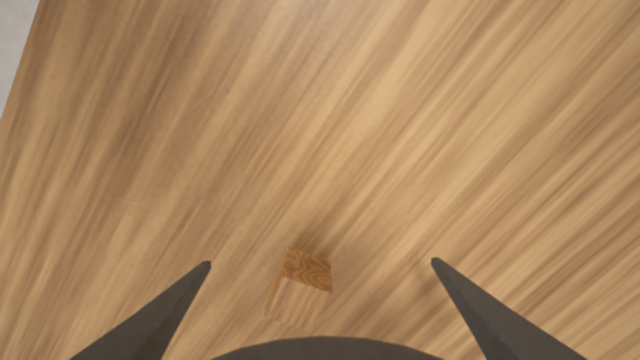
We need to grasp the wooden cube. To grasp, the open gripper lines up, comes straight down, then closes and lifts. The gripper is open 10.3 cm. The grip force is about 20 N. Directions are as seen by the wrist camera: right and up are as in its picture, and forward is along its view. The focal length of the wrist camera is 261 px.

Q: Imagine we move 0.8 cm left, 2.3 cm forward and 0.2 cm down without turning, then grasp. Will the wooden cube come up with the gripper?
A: No.
